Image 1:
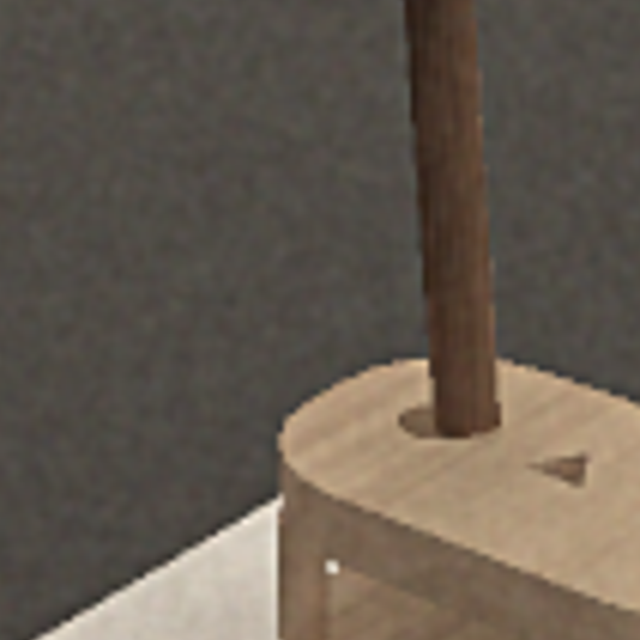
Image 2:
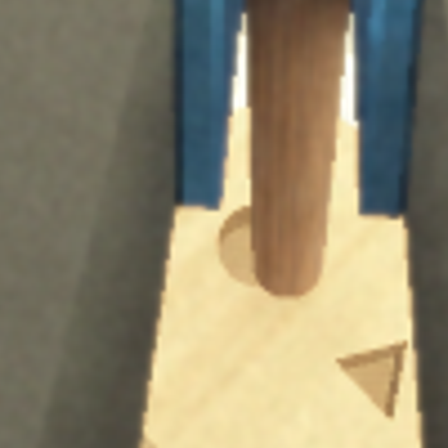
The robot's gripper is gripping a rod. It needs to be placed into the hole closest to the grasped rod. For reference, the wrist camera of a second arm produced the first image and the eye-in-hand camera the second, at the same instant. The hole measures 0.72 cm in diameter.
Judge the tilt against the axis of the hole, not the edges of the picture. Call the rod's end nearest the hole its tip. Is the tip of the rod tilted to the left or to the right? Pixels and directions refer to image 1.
The tip is tilted to the right.
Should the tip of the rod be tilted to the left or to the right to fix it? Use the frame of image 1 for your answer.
The tip should be tilted to the left.
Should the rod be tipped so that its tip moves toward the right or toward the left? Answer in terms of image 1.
Its tip should move toward the left.
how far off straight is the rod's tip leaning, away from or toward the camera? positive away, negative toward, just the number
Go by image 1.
-3°
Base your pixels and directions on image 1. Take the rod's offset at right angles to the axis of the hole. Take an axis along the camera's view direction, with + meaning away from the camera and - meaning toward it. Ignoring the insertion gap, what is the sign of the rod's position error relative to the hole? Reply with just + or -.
-
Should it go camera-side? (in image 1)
No.
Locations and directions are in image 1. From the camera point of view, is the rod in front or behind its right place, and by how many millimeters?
In front, 1.1 mm
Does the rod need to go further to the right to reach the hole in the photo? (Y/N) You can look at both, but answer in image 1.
N
